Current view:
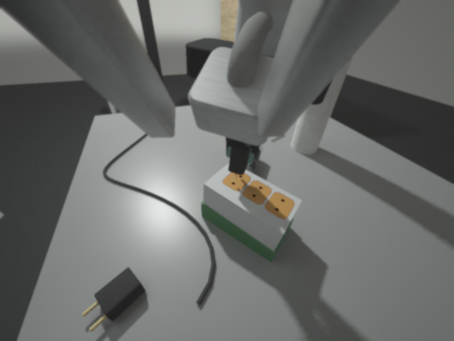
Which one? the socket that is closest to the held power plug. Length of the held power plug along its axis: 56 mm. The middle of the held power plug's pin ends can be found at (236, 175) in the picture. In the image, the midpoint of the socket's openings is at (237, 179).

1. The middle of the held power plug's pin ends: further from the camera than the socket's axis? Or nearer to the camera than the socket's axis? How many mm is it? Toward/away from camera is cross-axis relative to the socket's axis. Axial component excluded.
further, 0.1 mm
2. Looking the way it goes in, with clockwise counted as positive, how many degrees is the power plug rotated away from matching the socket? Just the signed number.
-17
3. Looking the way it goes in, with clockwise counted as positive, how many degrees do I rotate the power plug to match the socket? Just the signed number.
+17
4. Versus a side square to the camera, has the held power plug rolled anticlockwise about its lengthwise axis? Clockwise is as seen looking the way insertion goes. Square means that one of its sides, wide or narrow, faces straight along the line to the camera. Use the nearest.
no
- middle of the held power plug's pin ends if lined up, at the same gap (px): (237, 175)
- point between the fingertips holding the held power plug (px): (240, 158)
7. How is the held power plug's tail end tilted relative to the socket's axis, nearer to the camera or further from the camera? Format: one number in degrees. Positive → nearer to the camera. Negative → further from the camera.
0
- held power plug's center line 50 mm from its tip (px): (242, 146)
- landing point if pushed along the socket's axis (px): (236, 179)
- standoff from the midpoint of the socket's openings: 9.0 mm
